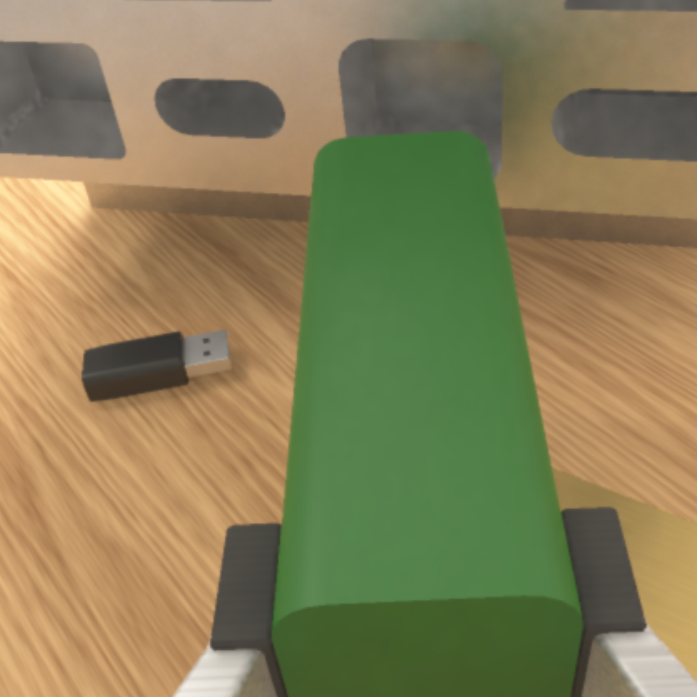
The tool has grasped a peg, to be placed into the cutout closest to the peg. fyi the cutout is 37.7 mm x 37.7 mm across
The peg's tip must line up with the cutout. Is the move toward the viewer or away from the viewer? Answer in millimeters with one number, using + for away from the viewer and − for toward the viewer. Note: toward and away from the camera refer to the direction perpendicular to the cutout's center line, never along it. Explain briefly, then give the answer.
Tip at x=403, y=208, cutout at x=421, y=116
Gap along the axis ≈ 24.5 mm
Pushed straight in, it lands at x=423, y=151
Its miss has a component of 31.2 px away from the viewer
Scale that way ≈ 3.68 px/mm
Offset = 31.2 / 3.68 = 8.5 mm
=> -8.5
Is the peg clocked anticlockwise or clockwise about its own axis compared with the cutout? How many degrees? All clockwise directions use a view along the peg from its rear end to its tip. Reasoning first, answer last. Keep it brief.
Across its tip, its midline runs from x=319, y=213 to x=488, y=203
Matched to the cutout, that would run from x=319, y=214 to x=488, y=202
So it's rolled about 1° clockwise
=> 1° clockwise
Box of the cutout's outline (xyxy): [334, 37, 503, 189]
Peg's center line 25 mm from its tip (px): x=407, y=281
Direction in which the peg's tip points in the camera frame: [-0.02, -0.65, 0.76]
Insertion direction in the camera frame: [0.21, -0.63, 0.75]
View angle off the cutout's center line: 30°
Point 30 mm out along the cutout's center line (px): x=395, y=186
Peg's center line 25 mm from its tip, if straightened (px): x=379, y=279
